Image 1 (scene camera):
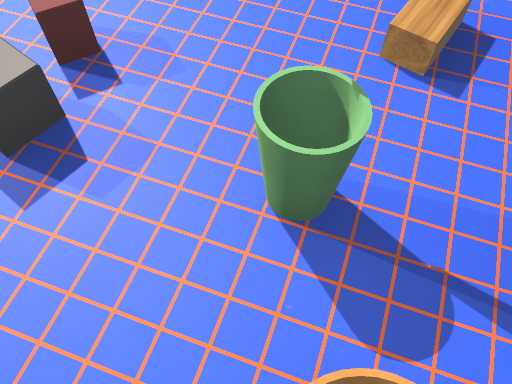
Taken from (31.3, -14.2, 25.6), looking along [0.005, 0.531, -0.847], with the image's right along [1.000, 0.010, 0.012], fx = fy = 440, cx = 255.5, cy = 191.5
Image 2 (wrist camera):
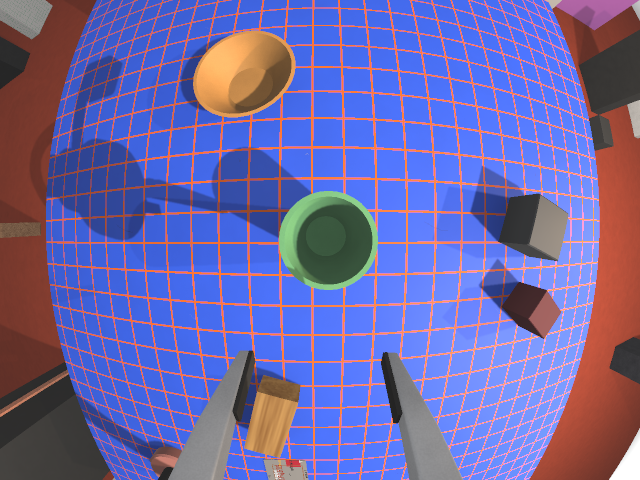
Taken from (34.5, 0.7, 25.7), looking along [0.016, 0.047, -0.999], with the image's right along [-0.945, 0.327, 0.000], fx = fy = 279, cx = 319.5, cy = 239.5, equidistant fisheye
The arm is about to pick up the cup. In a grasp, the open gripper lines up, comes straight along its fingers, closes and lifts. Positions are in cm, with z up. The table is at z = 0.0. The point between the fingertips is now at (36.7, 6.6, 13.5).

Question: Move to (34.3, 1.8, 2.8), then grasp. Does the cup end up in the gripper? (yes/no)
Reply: yes

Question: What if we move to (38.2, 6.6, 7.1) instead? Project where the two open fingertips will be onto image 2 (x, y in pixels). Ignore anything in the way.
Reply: (254, 321) and (341, 324)

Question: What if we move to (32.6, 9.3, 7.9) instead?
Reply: (342, 336) and (428, 333)
